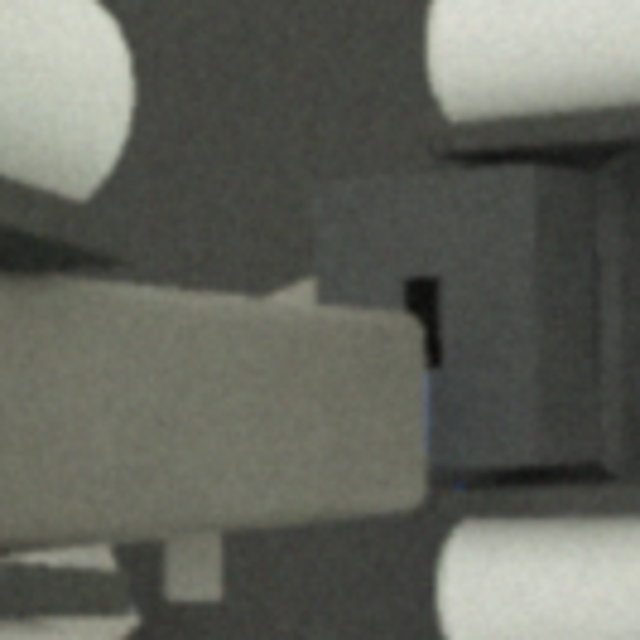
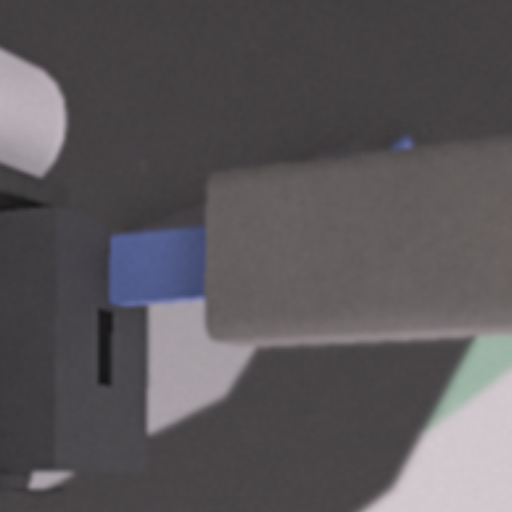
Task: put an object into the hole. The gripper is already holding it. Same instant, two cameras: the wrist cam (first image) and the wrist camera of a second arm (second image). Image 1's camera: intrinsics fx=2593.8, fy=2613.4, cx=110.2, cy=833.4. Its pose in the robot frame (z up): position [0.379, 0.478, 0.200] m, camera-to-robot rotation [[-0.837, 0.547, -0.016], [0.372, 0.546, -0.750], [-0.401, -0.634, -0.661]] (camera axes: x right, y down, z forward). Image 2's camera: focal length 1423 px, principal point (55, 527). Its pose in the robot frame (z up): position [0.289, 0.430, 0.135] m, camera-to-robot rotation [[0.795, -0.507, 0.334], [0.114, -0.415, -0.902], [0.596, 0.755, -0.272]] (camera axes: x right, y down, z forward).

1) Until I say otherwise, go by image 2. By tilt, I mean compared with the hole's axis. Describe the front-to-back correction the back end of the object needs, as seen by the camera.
Leaning away from the camera

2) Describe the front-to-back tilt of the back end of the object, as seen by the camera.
Leaning toward the camera

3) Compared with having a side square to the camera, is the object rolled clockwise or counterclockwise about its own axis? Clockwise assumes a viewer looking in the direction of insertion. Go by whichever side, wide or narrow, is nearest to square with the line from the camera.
clockwise

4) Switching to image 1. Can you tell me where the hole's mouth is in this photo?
(423, 322)

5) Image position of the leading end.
(415, 413)

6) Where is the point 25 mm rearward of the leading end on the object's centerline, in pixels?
(289, 414)

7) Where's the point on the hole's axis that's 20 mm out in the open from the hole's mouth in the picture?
(294, 318)

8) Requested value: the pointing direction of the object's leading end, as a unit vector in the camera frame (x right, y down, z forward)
[0.41, -0.15, 0.90]

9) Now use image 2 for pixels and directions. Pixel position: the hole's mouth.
(105, 347)

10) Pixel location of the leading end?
(116, 271)

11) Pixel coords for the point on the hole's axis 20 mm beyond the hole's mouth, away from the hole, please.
(343, 336)

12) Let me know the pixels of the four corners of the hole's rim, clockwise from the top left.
(97, 307), (113, 311), (112, 387), (97, 384)

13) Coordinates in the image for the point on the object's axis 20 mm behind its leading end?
(345, 251)

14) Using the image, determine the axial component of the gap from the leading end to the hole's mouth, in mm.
0.7 mm

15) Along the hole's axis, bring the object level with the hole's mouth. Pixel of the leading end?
(108, 272)

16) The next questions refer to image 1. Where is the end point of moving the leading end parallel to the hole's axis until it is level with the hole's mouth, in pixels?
(419, 413)
